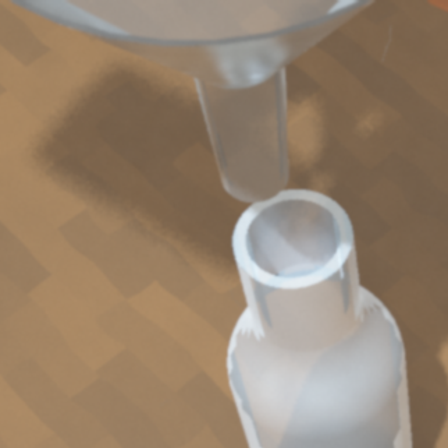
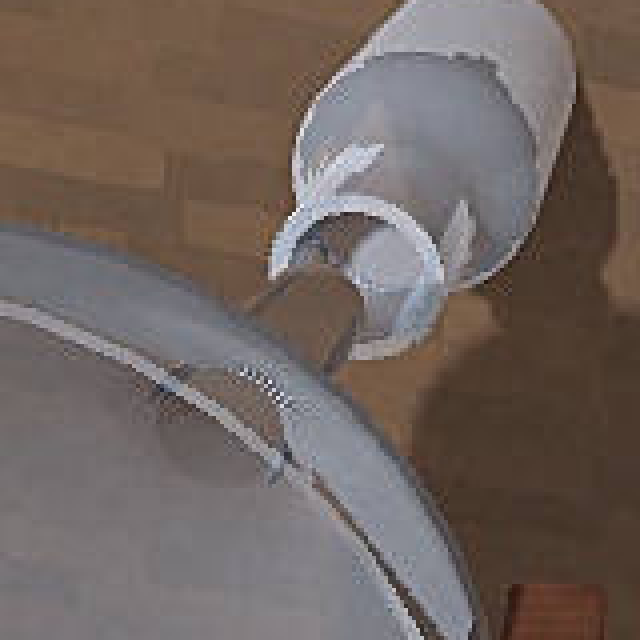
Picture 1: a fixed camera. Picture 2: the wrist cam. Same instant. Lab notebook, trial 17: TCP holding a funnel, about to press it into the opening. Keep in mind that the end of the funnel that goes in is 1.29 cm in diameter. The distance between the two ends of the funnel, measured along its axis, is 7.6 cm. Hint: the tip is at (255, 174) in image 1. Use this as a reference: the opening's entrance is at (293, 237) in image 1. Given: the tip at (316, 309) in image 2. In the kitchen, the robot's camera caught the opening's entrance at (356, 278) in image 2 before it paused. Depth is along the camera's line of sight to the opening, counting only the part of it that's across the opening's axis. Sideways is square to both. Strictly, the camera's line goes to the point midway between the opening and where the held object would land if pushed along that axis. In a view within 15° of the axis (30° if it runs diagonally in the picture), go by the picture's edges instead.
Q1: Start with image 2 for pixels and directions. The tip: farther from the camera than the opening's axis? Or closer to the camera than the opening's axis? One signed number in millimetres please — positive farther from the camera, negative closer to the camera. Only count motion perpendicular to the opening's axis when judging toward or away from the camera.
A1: -4.3
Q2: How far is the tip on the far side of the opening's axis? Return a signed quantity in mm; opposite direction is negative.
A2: -4.3
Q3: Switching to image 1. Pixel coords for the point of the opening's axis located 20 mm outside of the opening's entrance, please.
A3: (279, 165)
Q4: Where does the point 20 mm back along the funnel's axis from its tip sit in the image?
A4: (242, 92)
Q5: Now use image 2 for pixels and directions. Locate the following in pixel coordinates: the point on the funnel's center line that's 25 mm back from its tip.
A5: (234, 411)
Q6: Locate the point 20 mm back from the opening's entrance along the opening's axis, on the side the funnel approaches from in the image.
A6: (317, 344)
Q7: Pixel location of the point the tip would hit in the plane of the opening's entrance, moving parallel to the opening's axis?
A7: (359, 240)
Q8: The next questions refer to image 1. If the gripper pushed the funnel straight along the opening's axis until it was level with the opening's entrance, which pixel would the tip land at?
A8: (272, 254)
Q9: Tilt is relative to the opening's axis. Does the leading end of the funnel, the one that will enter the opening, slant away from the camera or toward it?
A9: away
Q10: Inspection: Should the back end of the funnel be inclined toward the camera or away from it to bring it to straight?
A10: The back end should be inclined 3° away from the camera.
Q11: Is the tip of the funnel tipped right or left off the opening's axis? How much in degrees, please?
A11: 2 deg left
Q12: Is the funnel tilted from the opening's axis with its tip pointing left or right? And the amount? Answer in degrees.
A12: 2 deg left
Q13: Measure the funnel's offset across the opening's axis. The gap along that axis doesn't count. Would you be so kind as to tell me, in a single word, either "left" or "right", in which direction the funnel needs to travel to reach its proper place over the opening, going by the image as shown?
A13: right
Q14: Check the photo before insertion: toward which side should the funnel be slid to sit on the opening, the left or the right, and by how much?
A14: The right, 3.9 mm
